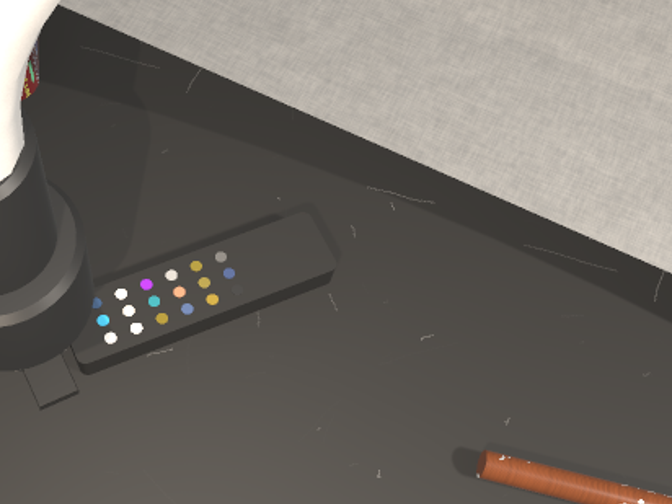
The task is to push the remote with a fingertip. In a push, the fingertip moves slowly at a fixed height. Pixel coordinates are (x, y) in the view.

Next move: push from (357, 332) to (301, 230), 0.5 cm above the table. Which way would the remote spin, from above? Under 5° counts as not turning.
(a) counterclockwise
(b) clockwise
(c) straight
a
